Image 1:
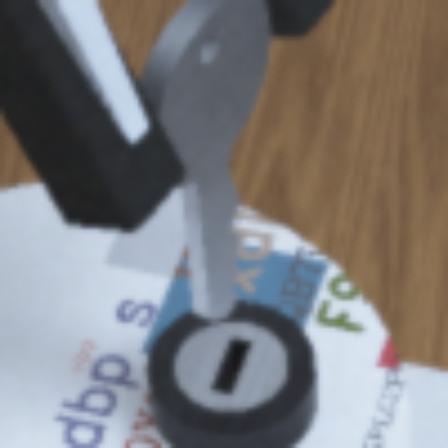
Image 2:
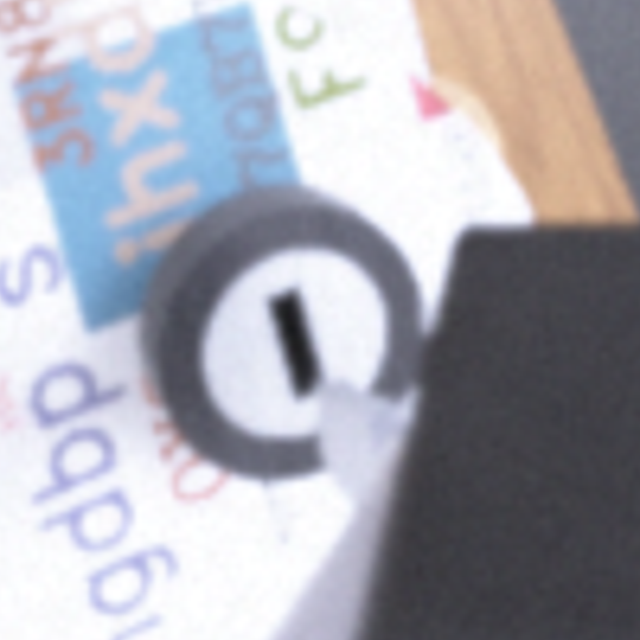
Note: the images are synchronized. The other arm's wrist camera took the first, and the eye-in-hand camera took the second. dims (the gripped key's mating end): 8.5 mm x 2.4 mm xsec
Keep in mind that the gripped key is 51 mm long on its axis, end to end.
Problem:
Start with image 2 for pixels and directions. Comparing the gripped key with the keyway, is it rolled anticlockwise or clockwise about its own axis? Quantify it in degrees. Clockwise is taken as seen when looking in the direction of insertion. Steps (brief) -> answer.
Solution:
Across its tip, its midline runs from (315, 400) to (346, 395)
Matched to the keyway, that would run from (315, 404) to (346, 390)
So it's rolled about 16° clockwise
Answer: 16° clockwise
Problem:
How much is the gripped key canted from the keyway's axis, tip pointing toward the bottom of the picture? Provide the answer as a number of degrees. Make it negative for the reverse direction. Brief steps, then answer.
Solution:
Tip at (331, 397)
10 mm back along its center line: (374, 450)
If it were straight, that would be at (374, 450)
The difference has a component of 0.0 px toward the top of the picture
At about 14.91 px/mm, that's 0.0 / 14.91 = 0.0 mm
Its back end leans asin(0.0 / 10) = 0° that way
Answer: 0
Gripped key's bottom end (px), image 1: (221, 308)
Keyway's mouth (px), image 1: (231, 366)
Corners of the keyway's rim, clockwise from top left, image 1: (231, 337), (252, 341), (231, 395), (209, 390)
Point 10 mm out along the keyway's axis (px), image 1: (227, 316)
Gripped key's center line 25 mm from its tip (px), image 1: (210, 172)
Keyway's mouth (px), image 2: (296, 343)
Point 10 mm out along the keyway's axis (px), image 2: (333, 387)
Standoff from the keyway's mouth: 11.4 mm
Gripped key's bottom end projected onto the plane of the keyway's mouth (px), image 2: (289, 346)
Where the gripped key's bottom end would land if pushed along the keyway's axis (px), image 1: (226, 365)
